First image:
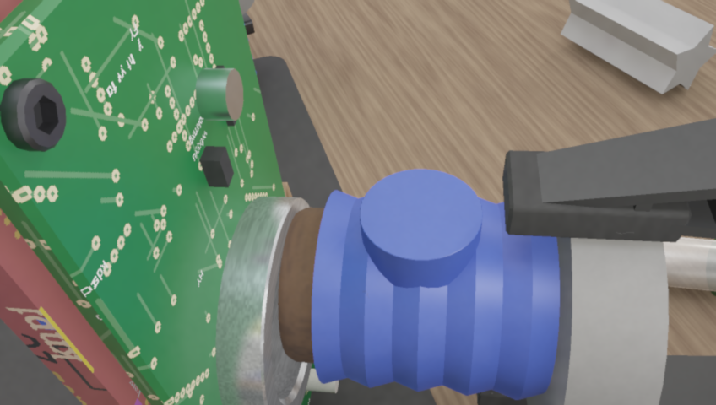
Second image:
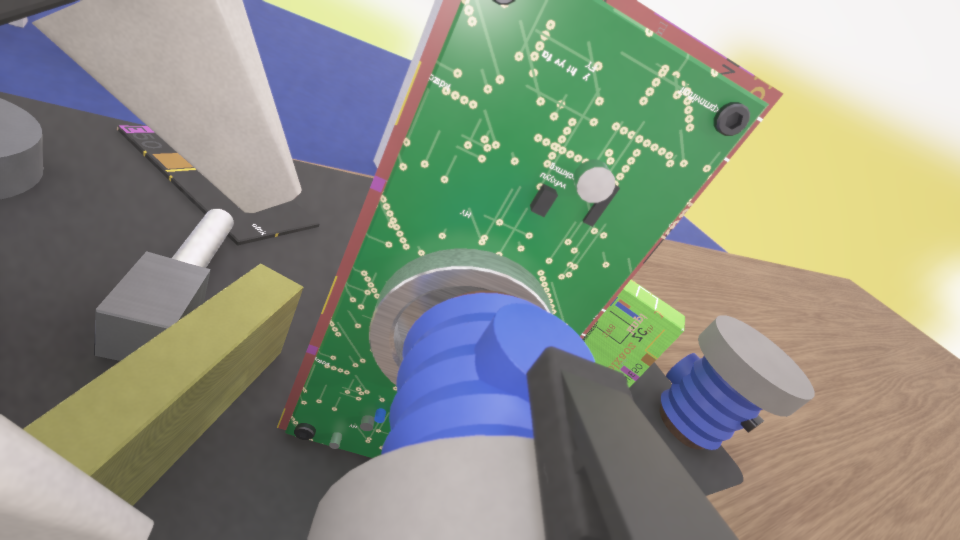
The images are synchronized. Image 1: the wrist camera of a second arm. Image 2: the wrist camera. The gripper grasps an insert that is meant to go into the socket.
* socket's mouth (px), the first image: [296, 311]
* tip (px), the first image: [297, 282]
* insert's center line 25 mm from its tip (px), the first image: [422, 290]
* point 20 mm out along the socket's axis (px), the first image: [395, 317]
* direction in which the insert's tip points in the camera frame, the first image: [-0.99, -0.04, 0.14]
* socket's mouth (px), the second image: [463, 345]
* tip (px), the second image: [485, 339]
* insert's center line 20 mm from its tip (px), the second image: [486, 404]
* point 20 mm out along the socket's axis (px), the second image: [460, 411]
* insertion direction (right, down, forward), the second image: [0.00, -0.55, 0.84]
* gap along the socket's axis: 0.1 mm
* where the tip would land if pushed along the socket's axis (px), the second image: [485, 338]
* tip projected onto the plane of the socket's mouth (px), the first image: [297, 282]
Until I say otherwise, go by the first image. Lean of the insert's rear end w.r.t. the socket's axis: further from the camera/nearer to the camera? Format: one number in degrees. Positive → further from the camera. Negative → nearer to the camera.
0
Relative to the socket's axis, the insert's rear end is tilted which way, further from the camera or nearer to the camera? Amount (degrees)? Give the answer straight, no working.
0 degrees
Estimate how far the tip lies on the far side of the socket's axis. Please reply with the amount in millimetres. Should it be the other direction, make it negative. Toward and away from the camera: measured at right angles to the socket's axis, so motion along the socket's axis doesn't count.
-1.7
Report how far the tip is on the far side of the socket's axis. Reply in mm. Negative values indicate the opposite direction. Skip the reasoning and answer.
-1.7
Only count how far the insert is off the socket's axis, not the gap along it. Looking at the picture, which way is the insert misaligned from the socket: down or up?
Up
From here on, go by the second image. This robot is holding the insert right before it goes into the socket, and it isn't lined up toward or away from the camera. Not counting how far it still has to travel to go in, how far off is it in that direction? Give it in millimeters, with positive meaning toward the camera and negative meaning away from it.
+2.5 mm
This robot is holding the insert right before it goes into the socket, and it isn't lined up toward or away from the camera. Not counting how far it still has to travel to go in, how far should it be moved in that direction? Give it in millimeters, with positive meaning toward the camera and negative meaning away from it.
-2.5 mm
